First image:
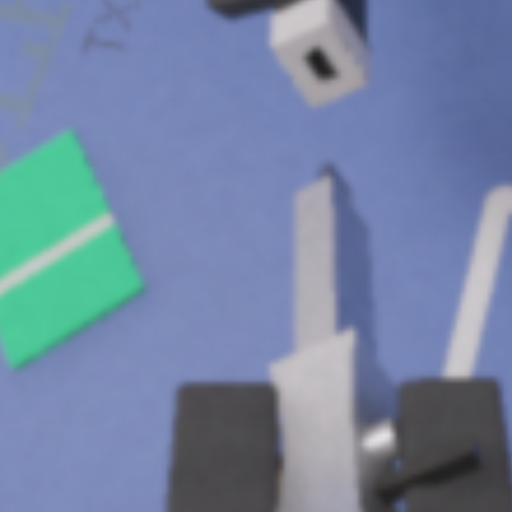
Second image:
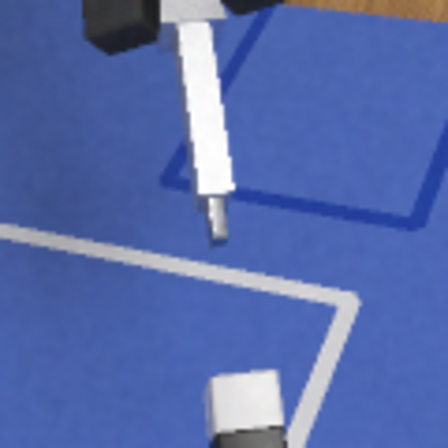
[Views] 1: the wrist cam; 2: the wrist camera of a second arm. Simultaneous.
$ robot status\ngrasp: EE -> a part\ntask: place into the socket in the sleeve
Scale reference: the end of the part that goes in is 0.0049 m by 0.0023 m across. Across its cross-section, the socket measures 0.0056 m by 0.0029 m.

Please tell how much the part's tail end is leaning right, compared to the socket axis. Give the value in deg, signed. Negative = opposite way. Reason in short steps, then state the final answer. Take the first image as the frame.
Tip at (332, 178)
30 mm back along its center line: (337, 374)
If it were straight, that would be at (328, 368)
The difference has a component of 9.2 px right
At about 10.19 px/mm, that's 9.2 / 10.19 = 0.9 mm
Its tail end leans asin(0.9 / 30) = 2° that way, so its tip points left
So: 2
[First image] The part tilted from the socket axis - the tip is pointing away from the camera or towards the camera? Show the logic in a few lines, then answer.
Tip at (332, 178)
30 mm back along its center line: (337, 374)
If it were straight, that would be at (328, 368)
The difference has a component of 6.3 px away from the camera
At about 7.77 px/mm, that's 6.3 / 7.77 = 0.8 mm
Its tail end leans asin(0.8 / 30) = 2° that way, so its tip points towards the camera
So: Towards
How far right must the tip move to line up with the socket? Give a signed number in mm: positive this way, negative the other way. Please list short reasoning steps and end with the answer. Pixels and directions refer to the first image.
Tip at (332, 178), socket at (320, 65)
Gap along the axis ≈ 18.7 mm
Pushed straight in, it lands at (333, 85)
Its miss has a component of 14.1 px right
Scale that way ≈ 7.97 px/mm
Offset = 14.1 / 7.97 = 1.8 mm
So: -1.8
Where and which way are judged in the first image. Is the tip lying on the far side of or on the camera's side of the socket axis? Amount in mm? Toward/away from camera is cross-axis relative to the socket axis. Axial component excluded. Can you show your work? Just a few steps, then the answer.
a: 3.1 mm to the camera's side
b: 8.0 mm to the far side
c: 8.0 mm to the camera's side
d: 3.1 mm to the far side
The first image: tip at (332, 178), socket at (320, 65)
The second image: tip at (219, 242), socket at (239, 379)
Let g be the gap along the axis, d the offset away from the first image's camera, and s the offset to the right in the first image
s ≈ 1.8 mm
In the first image it looks 12.8 mm out along the axis: 0.55 g + 0.83 d - 0.01 s = 12.8
In the second image it looks 18.0 mm out along the axis: 0.99 g - 0.13 d - 0.05 s = 18.0
Solving: g = 18.7 mm, d = 3.1 mm
So: d
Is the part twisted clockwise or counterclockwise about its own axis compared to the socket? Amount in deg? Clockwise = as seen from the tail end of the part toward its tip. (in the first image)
Unclear from this view: probably between 27 degrees clockwise and 6 degrees counterclockwise. I'd look again from closer, or from another side.
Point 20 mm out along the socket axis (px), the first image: (317, 163)
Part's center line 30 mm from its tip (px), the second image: (191, 41)
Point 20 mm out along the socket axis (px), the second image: (220, 225)
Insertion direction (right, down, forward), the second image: [0.13, 0.91, -0.38]
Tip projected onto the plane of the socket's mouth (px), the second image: (236, 383)
